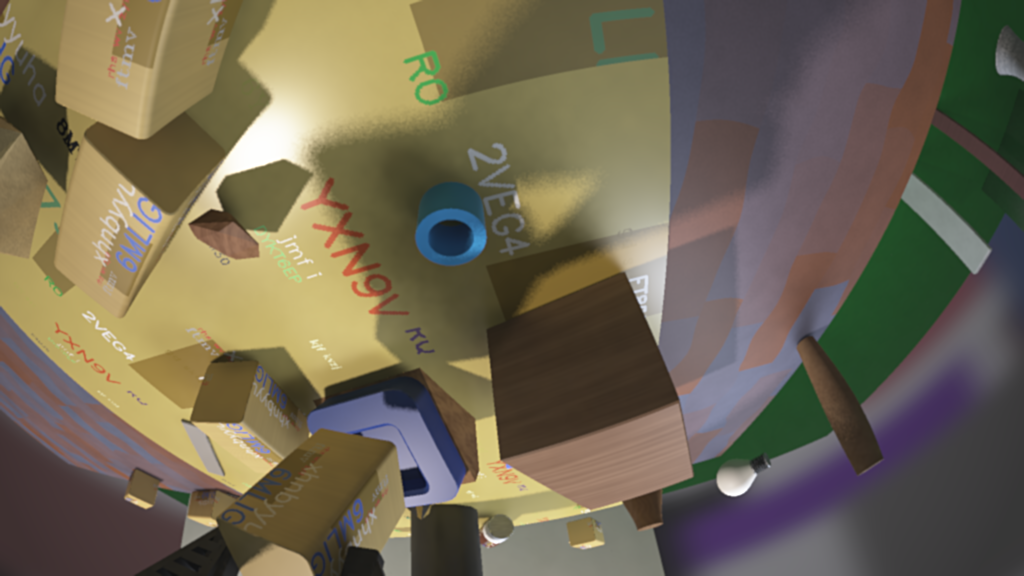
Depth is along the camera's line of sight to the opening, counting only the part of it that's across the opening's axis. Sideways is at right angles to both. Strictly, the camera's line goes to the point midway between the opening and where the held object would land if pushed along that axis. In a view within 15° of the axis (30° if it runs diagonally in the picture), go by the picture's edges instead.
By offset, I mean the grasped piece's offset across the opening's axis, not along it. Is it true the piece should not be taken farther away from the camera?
No
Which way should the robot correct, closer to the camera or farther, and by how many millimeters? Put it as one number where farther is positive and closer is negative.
+19.0 mm
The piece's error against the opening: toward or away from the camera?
Toward
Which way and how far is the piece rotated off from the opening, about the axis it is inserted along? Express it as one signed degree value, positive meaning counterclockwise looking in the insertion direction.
-22°
